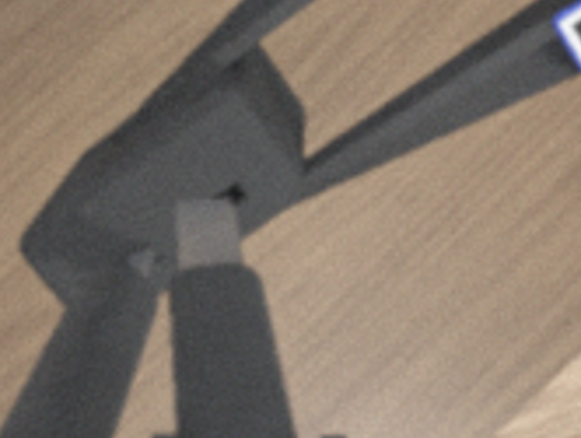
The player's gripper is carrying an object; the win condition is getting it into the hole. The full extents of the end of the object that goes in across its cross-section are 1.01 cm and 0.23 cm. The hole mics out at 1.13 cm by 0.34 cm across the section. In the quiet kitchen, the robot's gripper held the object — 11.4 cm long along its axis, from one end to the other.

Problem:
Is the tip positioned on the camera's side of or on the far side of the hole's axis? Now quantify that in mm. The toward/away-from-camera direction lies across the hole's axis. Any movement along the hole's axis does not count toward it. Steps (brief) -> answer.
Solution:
Tip at (203, 203), hole at (217, 206)
Gap along the axis ≈ 13.4 mm
Pushed straight in, it lands at (210, 182)
Its miss has a component of 20.8 px towards the camera
Scale that way ≈ 5.07 px/mm
Offset = 20.8 / 5.07 = 4.1 mm
Answer: 4.1 mm to the camera's side
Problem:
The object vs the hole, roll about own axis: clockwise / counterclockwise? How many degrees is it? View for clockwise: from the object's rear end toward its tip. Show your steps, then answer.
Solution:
Across its tip, its midline runs from (177, 204) to (229, 201)
Matched to the hole, that would run from (182, 217) to (224, 187)
So it's rolled about 34° clockwise
Answer: 34° clockwise
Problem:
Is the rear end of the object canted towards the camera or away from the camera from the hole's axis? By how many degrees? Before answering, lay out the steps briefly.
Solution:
Tip at (203, 203)
50 mm back along its center line: (220, 330)
If it were straight, that would be at (170, 306)
The difference has a component of 9.8 px away from the camera
At about 6.53 px/mm, that's 9.8 / 6.53 = 1.5 mm
Its rear end leans asin(1.5 / 50) = 2° that way, so its tip points towards the camera
Answer: 2° away
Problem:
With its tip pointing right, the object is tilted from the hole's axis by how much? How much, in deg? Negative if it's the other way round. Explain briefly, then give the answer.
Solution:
Tip at (203, 203)
50 mm back along its center line: (220, 330)
If it were straight, that would be at (170, 306)
The difference has a component of 55.3 px right
At about 7.11 px/mm, that's 55.3 / 7.11 = 7.8 mm
Its rear end leans asin(7.8 / 50) = 9° that way, so its tip points left
Answer: -9
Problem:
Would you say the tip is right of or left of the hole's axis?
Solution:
Left
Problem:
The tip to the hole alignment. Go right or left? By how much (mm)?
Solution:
2.7 mm right
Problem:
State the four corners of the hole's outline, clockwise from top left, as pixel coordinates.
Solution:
(188, 216), (235, 183), (246, 197), (199, 230)
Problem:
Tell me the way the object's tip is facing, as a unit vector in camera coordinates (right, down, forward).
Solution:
[-0.10, -0.51, 0.85]
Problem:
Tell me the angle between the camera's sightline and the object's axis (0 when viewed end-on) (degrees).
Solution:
21
